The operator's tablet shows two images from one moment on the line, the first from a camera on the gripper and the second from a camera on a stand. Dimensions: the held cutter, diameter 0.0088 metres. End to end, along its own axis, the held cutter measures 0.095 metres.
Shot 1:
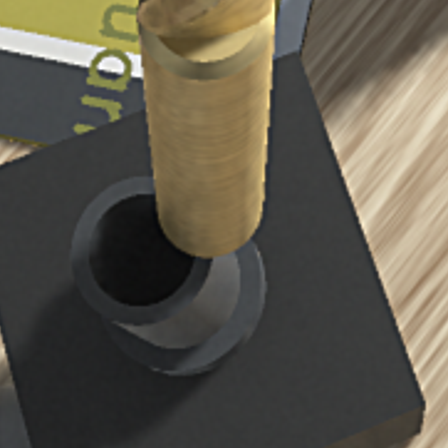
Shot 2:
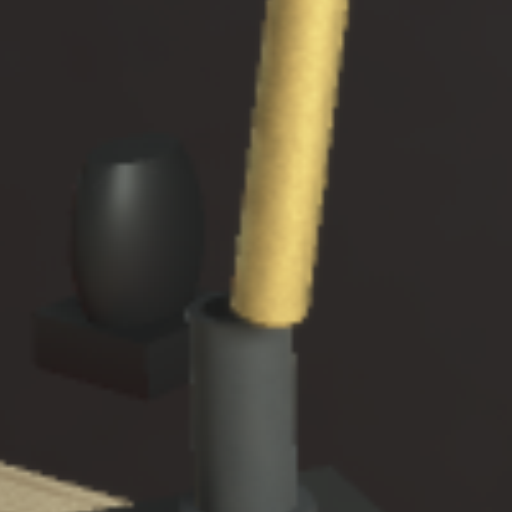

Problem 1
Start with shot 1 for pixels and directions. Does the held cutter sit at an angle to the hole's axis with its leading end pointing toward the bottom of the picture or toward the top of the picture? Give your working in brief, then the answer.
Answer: Leading end at (210, 207)
30 mm back along its center line: (207, 79)
If it were straight, that would be at (162, 139)
The difference has a component of 61.1 px toward the top of the picture
At about 14.78 px/mm, that's 61.1 / 14.78 = 4.1 mm
Its tail end leans asin(4.1 / 30) = 8° that way, so its leading end points toward the bottom of the picture
Answer: down

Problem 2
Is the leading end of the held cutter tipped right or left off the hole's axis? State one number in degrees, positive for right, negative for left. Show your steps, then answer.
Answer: Leading end at (210, 207)
30 mm back along its center line: (207, 79)
If it were straight, that would be at (162, 139)
The difference has a component of 41.0 px right
At about 14.56 px/mm, that's 41.0 / 14.56 = 2.8 mm
Its tail end leans asin(2.8 / 30) = 5° that way, so its leading end points left
Answer: -5

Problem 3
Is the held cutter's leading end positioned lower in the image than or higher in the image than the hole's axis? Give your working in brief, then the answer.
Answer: Leading end at (210, 207), hole at (142, 249)
Gap along the axis ≈ 1.2 mm
Pushed straight in, it lands at (211, 209)
Its miss has a component of 40.1 px toward the top of the picture
Scale that way ≈ 12.37 px/mm
Offset = 40.1 / 12.37 = 3.2 mm
Answer: higher

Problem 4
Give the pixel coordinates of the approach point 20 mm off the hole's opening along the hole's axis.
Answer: (103, 214)

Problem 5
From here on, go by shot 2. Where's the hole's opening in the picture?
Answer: (239, 307)

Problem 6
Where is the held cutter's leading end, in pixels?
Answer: (268, 314)

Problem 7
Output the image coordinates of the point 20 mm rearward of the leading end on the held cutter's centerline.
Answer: (288, 154)

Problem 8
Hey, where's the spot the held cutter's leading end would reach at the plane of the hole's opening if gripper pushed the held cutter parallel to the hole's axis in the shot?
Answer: (268, 324)
